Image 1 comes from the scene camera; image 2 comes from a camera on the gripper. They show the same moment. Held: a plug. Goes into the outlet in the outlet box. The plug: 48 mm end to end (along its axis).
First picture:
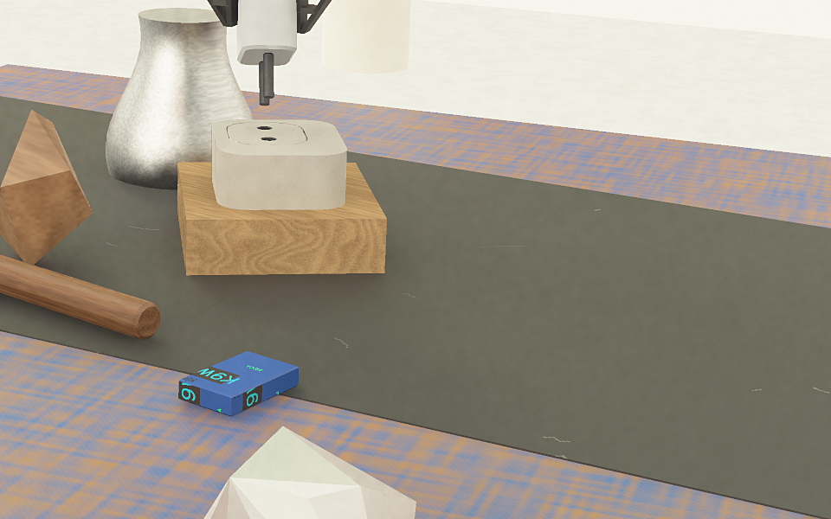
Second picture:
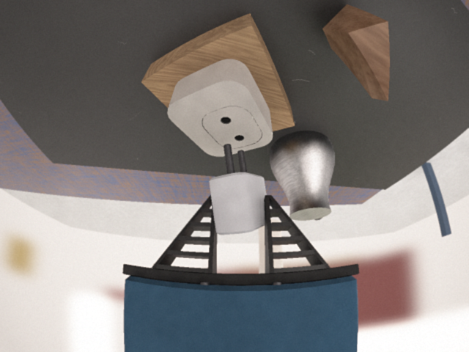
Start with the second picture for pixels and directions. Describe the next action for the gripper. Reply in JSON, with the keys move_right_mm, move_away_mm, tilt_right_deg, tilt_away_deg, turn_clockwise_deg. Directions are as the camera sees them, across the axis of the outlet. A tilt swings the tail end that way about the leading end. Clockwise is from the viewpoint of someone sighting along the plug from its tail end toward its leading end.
{"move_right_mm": -1.1, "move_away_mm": -2.0, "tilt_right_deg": -9, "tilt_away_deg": -19, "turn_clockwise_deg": 0}
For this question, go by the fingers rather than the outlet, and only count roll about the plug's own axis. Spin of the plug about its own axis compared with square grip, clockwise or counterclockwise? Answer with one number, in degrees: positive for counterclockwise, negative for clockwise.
24
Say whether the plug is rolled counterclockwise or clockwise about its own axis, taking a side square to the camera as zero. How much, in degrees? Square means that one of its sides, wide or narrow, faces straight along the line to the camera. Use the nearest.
23° counterclockwise
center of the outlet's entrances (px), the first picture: (266, 133)
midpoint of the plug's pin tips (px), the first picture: (266, 101)
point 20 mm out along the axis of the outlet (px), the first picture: (267, 85)
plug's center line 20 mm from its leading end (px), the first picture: (266, 53)
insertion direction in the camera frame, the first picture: [-0.05, 0.95, 0.30]
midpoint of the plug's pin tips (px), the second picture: (234, 147)
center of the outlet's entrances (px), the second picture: (232, 129)
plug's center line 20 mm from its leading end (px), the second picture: (239, 180)
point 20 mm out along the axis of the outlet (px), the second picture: (232, 156)
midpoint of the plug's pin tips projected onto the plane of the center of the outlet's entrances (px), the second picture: (234, 131)
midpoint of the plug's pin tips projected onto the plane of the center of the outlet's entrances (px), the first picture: (265, 132)
